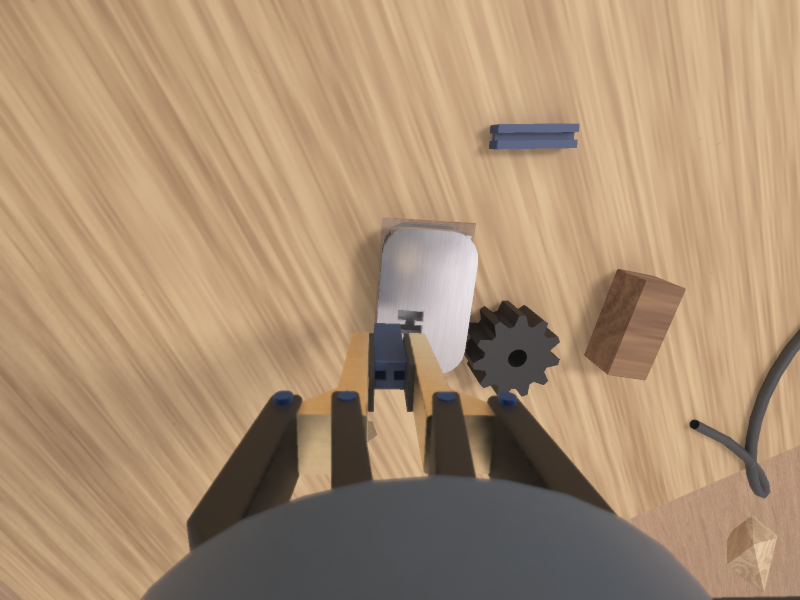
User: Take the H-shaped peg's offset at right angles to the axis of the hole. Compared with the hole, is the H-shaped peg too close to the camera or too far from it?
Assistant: Too close
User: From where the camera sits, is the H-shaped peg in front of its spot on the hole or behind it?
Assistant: in front
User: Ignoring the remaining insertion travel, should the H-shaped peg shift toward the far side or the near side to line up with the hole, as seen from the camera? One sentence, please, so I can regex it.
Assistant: It should shift toward the far side.
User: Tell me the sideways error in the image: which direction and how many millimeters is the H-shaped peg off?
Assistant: Left, 10 mm
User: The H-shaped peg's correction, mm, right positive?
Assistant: 10 mm
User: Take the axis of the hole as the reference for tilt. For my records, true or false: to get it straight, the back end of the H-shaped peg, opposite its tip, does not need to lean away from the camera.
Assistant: False
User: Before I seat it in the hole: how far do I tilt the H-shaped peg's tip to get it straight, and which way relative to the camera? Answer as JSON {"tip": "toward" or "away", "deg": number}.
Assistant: {"tip": "toward", "deg": 2.4}
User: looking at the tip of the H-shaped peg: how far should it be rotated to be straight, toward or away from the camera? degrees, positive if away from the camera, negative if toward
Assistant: -2.4°
